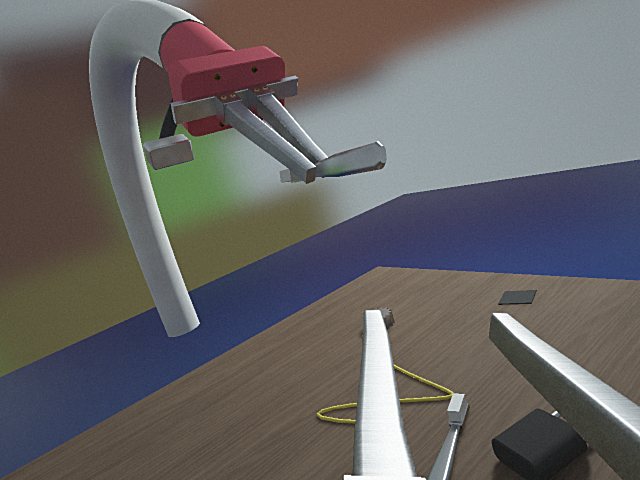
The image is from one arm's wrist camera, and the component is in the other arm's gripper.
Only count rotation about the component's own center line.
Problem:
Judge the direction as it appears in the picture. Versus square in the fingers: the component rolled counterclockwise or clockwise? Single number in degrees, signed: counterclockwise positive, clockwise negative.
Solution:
-12
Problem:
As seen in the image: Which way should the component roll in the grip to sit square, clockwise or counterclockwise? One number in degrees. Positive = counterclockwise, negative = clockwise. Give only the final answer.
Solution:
12
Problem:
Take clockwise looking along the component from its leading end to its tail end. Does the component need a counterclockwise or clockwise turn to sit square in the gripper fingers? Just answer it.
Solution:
counterclockwise
